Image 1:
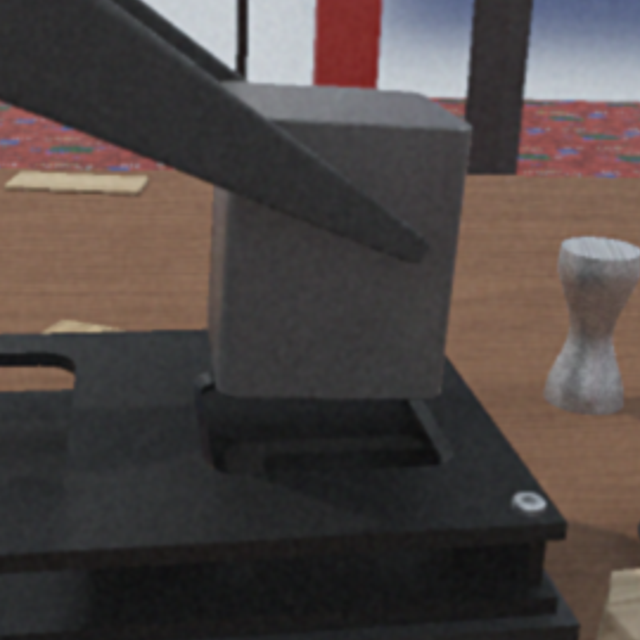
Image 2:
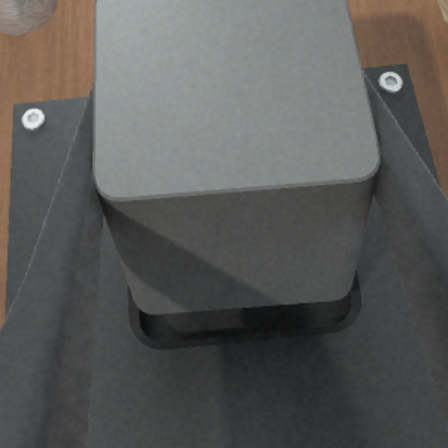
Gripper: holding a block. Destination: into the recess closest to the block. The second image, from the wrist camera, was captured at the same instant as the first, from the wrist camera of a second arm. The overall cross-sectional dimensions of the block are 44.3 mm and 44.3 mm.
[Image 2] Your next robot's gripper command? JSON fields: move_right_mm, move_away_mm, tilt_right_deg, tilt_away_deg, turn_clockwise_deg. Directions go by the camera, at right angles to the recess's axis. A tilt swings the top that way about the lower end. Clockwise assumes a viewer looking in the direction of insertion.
{"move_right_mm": 0.0, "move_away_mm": 0.2, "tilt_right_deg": 0, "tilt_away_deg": -2, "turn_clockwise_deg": -1}
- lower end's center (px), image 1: (316, 356)
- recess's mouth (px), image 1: (314, 414)
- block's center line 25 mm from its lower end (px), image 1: (325, 242)
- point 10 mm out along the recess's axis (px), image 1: (316, 371)
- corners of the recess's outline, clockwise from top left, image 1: (199, 374), (394, 368), (449, 460), (215, 471)
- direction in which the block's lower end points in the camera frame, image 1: [-0.08, 0.95, 0.29]
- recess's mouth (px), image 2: (235, 226)
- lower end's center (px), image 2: (234, 204)
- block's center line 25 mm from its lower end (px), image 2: (230, 149)
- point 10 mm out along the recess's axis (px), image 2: (234, 209)
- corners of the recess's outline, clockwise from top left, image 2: (129, 145), (318, 125), (356, 320), (139, 342)
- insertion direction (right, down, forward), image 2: [0.07, 0.58, 0.81]
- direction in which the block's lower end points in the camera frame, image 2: [0.08, 0.61, 0.79]
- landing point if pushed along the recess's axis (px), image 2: (235, 227)
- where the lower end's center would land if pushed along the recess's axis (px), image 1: (313, 414)
